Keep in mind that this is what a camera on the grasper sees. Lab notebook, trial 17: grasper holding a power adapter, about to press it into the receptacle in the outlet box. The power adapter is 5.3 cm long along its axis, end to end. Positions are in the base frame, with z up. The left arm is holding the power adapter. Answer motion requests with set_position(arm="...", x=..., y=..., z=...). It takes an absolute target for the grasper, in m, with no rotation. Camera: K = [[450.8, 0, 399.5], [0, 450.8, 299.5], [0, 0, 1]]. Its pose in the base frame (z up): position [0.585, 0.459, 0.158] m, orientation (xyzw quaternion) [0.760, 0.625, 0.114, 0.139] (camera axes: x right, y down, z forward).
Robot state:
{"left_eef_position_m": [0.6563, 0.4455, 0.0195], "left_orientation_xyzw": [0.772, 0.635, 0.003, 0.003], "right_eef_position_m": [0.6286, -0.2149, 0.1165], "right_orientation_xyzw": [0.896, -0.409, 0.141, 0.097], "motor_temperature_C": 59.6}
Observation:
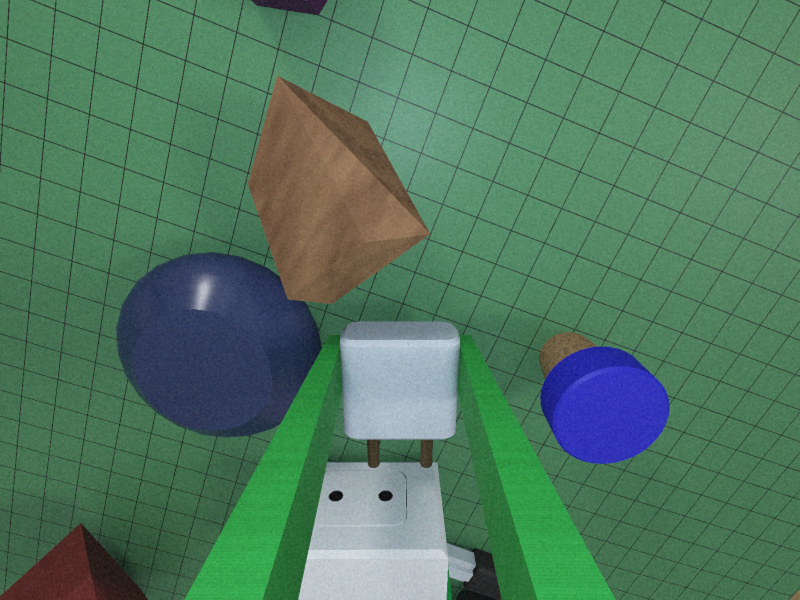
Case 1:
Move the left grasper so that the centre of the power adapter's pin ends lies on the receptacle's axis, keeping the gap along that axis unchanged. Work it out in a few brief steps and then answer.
Now at [0.6563, 0.4455, 0.0195]
Move by [-0.0028, -0.0148, -0.0030]
x: 0.6563 - 0.0028 = 0.6535
y: 0.4455 - 0.0148 = 0.4307
z: 0.0195 - 0.0030 = 0.0165
Answer: set_position(arm="left", x=0.6535, y=0.4307, z=0.0165)
